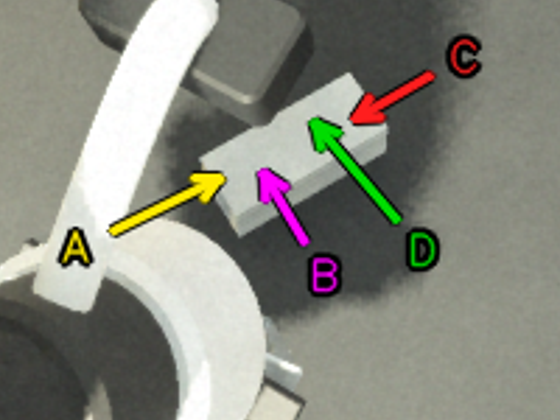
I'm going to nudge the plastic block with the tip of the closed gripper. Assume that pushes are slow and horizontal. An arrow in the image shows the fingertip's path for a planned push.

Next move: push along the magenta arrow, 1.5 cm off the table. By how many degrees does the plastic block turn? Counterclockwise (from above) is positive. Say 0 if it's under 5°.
-35
